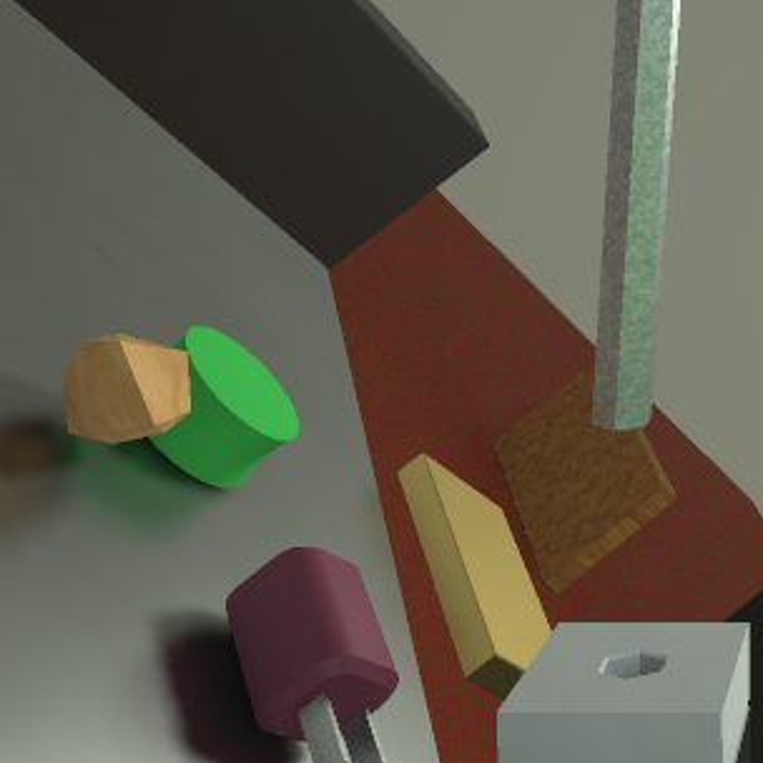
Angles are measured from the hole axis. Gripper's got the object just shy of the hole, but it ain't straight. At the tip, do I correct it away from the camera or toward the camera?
Toward
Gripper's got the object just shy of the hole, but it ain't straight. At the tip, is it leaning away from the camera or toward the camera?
Away
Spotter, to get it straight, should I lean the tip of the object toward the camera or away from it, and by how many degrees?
Toward the camera, 7.1°
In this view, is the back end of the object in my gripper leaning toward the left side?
No
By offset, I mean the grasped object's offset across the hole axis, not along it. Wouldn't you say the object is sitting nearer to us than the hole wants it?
Yes
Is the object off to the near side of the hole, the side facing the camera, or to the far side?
near
